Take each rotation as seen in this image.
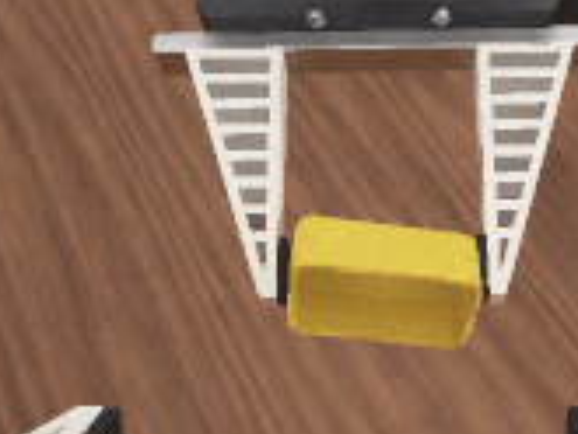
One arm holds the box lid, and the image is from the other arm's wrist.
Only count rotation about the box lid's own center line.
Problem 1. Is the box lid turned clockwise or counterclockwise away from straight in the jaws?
clockwise

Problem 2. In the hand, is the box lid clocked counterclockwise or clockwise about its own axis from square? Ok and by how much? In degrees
clockwise, 10°
